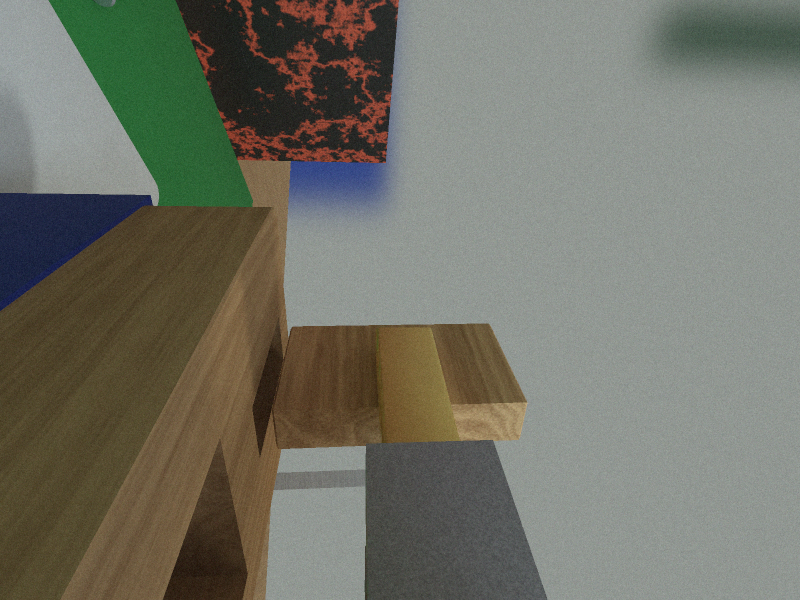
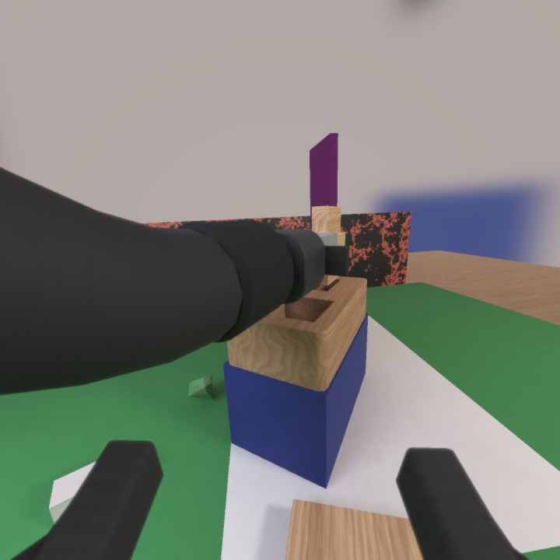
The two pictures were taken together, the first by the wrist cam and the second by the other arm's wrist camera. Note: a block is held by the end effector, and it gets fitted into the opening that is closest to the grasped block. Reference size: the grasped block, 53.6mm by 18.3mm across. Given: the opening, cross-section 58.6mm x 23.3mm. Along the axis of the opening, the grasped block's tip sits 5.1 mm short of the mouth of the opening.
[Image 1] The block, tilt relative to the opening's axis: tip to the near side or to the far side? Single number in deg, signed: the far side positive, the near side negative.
0.0
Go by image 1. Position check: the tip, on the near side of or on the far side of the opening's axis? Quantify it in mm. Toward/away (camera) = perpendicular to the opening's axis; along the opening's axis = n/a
1.7 mm to the far side
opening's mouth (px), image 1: (270, 379)
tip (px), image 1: (284, 381)
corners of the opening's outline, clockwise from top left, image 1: (278, 316), (283, 359), (259, 458), (252, 407)
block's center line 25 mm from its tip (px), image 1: (347, 379)
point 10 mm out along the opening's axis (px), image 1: (296, 379)
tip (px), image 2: (327, 280)
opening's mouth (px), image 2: (325, 284)
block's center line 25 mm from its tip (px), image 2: (327, 260)
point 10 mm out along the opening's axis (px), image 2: (325, 276)
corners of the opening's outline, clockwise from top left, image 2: (308, 289), (324, 278), (341, 279), (327, 291)
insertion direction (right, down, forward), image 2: [0.04, 0.97, 0.24]
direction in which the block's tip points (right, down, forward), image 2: [0.05, 0.97, 0.24]
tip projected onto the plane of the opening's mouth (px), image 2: (327, 284)
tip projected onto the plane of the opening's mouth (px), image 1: (271, 381)
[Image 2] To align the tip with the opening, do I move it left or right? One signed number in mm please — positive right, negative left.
-1.9
